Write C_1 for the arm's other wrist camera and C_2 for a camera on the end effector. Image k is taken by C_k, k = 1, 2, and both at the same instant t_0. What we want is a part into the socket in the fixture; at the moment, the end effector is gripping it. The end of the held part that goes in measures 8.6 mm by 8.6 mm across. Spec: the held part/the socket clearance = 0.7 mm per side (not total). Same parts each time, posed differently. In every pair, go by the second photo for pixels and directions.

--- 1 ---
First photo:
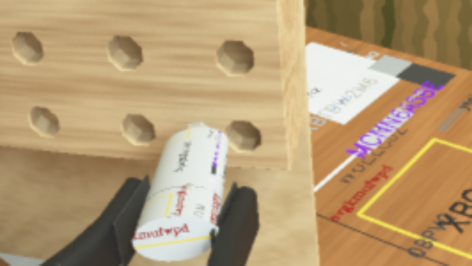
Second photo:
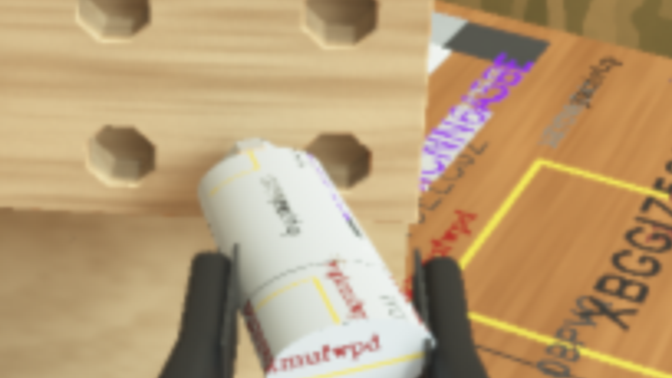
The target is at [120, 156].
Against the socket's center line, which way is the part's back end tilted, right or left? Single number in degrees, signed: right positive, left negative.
+10
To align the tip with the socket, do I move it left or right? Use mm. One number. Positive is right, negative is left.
-19
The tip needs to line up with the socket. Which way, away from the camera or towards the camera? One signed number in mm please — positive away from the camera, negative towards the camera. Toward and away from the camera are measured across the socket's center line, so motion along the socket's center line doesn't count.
+4
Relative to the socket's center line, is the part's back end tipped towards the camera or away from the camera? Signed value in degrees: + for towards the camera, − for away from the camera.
+16
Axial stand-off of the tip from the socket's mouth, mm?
3 mm

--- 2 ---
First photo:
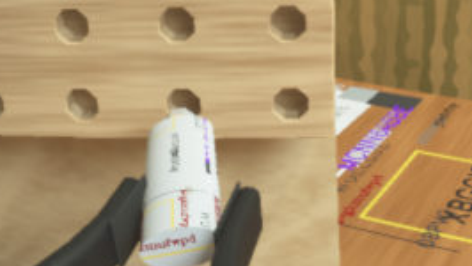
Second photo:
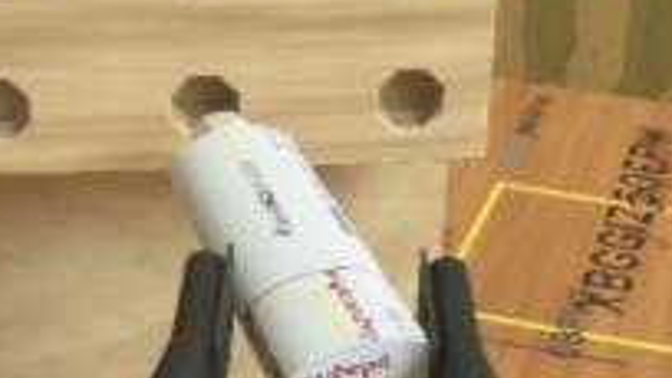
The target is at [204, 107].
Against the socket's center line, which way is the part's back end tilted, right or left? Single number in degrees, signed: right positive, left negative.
+9
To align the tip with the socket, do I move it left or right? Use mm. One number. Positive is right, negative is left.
-1
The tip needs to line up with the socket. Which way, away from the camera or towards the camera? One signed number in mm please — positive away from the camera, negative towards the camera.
0
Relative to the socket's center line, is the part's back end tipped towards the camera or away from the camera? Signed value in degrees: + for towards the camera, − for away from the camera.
-1
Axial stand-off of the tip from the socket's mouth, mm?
13 mm

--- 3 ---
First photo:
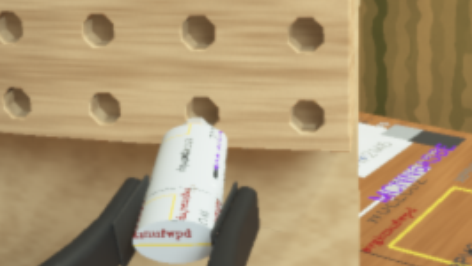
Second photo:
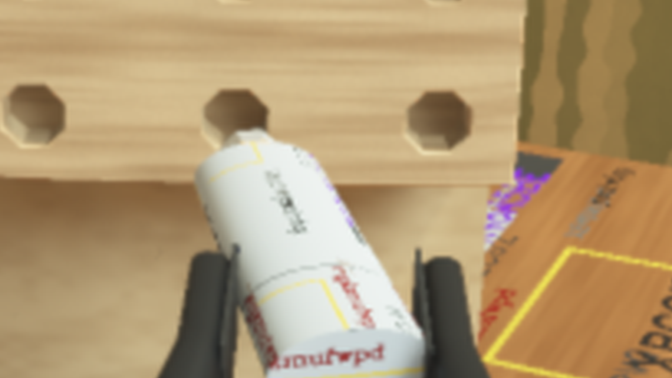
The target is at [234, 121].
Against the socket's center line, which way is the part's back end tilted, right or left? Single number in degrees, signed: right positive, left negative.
+11
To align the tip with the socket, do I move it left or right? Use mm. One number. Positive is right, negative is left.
-2
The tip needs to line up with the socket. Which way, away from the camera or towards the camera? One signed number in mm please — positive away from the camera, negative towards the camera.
0
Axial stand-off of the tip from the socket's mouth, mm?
16 mm
